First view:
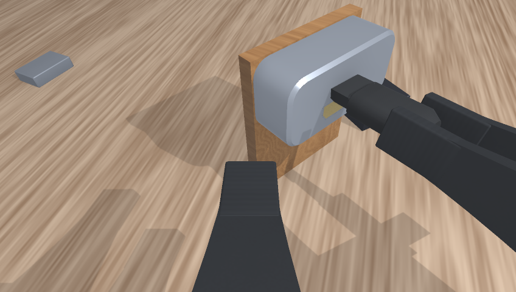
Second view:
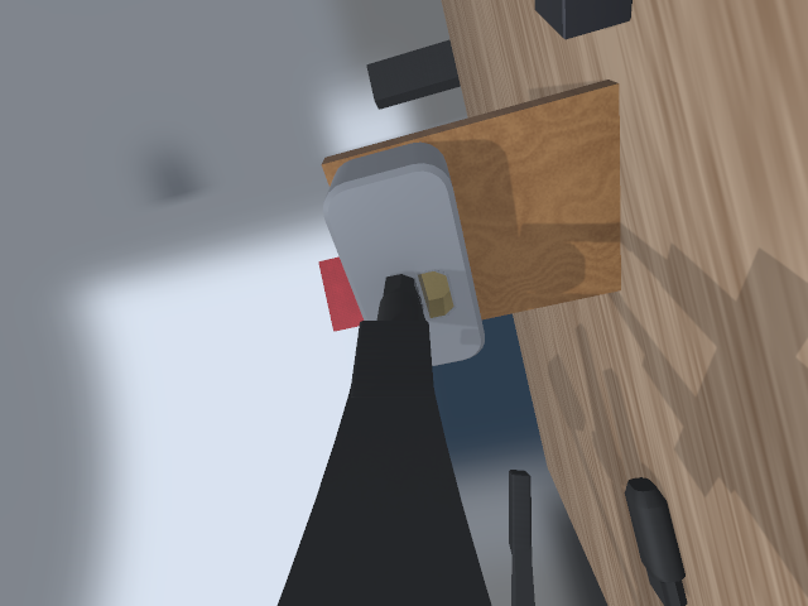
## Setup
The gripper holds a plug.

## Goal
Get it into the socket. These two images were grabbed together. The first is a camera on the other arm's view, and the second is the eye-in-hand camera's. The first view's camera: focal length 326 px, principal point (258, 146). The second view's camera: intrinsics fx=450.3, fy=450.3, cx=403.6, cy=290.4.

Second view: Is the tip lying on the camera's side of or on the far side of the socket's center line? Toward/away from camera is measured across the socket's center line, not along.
Camera's side

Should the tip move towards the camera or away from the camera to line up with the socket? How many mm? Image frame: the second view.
1 mm away

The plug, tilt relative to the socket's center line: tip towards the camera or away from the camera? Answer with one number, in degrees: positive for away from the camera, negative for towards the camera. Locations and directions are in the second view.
-4

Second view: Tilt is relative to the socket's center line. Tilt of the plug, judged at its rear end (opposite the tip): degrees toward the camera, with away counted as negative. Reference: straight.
-4°

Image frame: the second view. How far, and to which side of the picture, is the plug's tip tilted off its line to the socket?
4° to the right

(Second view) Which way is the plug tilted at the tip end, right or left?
Right

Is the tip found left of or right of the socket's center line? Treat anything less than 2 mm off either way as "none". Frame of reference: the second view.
Left

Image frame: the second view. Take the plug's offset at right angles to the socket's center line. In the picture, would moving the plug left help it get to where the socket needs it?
No
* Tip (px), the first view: (343, 88)
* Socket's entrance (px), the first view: (335, 106)
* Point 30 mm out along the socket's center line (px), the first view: (380, 133)
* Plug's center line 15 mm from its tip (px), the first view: (365, 100)
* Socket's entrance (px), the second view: (437, 294)
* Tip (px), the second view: (406, 295)
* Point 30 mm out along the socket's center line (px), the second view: (442, 345)
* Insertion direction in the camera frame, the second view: [0.00, -0.54, 0.84]
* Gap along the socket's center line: 1 mm
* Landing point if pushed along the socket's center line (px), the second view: (406, 293)
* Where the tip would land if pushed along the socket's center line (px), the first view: (342, 88)

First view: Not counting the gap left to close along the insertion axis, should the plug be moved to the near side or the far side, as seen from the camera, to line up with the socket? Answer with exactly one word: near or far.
far

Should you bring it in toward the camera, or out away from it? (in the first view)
Out away from it

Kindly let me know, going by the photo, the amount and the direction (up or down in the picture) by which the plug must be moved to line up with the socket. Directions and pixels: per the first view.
Down, 10 mm

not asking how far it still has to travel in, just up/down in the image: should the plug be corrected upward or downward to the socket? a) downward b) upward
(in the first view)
a

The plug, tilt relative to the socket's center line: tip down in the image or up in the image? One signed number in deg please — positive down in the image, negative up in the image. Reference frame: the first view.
1
